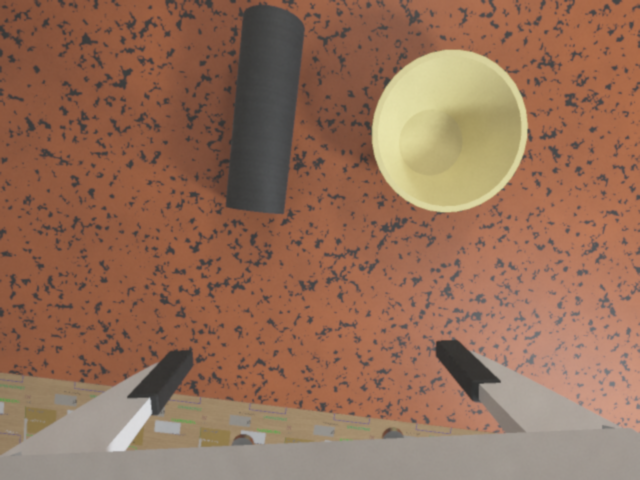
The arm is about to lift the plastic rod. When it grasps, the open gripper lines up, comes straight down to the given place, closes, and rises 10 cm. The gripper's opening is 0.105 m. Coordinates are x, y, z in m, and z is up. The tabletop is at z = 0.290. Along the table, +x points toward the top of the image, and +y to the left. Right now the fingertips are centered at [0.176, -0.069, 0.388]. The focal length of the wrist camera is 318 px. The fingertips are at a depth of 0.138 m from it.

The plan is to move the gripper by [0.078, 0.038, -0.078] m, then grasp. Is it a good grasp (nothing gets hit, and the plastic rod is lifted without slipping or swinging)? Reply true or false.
true

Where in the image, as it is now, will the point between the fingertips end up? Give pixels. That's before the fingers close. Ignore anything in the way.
[255, 181]

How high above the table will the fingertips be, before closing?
0.020 m
